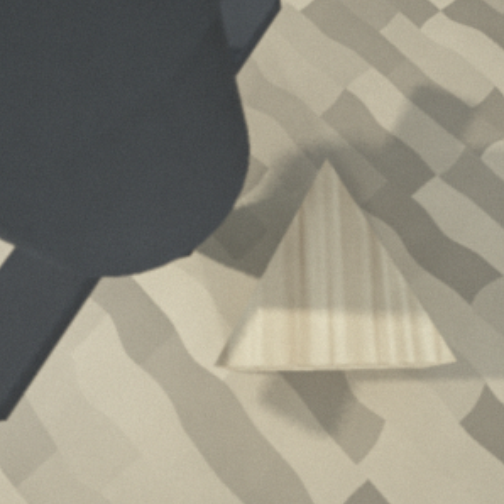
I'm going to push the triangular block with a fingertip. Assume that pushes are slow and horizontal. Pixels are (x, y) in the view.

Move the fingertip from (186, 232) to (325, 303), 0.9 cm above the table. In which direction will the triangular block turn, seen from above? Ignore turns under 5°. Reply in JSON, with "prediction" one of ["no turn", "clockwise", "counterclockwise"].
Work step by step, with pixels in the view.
In the view, it goes mostly right.
The center of mass is at (329, 299). Projected to the push's height, it's at (328, 304).
The push's line passes through the center of mass.
Pushing right, through the center of mass, slides it with almost no turn.
Answer: {"prediction": "no turn"}
